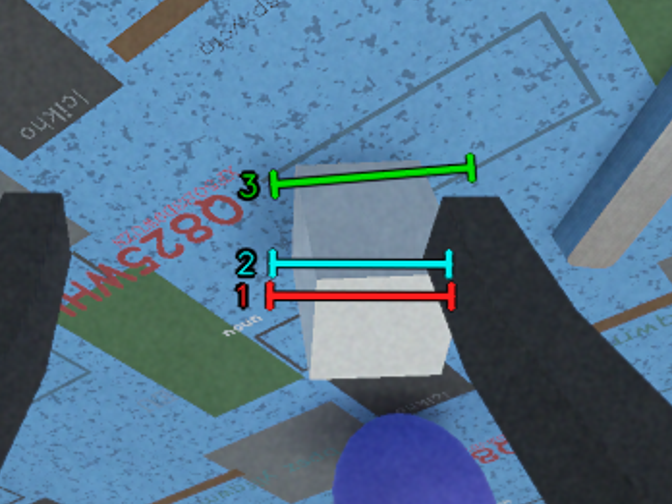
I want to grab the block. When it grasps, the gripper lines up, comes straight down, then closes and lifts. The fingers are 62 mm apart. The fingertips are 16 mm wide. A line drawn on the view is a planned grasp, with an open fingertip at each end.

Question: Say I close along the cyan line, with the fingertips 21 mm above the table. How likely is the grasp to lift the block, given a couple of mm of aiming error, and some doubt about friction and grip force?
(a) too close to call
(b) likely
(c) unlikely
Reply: b
